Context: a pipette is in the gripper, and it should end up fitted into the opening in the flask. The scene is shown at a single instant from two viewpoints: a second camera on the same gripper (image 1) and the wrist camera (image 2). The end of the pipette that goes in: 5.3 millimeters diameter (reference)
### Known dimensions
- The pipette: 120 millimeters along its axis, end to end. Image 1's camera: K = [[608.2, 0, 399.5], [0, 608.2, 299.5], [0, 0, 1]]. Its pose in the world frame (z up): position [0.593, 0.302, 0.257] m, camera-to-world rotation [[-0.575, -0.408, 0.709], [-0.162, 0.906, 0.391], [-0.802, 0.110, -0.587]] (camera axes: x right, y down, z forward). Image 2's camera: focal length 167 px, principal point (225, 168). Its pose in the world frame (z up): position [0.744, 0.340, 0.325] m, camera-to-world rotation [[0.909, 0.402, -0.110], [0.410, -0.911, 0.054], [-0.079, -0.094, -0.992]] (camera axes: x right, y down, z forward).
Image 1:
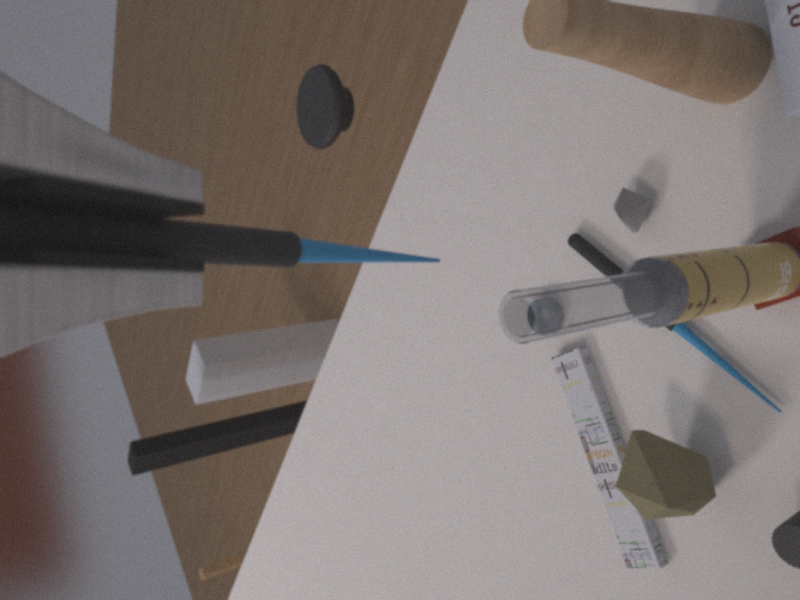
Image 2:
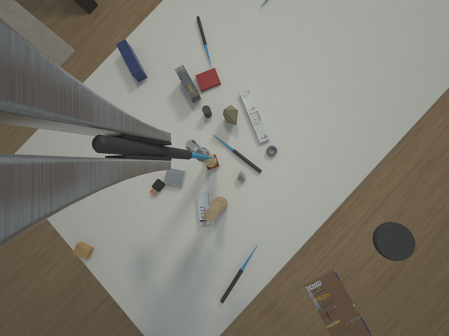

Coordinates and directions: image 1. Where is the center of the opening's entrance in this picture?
(518, 317)

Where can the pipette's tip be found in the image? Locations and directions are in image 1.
(438, 260)

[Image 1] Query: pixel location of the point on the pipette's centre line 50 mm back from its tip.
(298, 250)

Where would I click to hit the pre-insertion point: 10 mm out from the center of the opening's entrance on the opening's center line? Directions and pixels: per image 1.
(488, 322)

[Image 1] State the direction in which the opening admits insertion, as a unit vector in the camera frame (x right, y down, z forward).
[0.80, -0.11, 0.59]

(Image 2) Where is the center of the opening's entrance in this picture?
(190, 145)

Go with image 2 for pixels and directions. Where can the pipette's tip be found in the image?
(214, 158)

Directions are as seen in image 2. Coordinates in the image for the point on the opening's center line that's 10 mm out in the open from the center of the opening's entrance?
(188, 142)

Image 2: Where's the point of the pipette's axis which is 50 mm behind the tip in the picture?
(189, 155)

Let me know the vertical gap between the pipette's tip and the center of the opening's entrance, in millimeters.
1.4 mm

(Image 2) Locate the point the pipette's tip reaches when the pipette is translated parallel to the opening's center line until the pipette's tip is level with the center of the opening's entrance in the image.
(214, 158)

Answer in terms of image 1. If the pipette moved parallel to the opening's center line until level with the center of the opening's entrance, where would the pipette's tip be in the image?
(442, 260)

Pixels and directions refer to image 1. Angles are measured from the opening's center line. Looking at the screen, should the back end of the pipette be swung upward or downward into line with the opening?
downward

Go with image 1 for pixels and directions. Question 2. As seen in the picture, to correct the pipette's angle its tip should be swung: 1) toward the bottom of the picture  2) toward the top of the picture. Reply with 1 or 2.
2

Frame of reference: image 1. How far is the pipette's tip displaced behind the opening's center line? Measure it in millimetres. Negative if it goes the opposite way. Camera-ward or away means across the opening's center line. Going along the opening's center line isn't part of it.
25.2

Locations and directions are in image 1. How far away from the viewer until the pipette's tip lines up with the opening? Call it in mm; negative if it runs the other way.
-25.2

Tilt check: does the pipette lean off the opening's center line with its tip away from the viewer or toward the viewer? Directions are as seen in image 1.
Away

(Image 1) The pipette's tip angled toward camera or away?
away
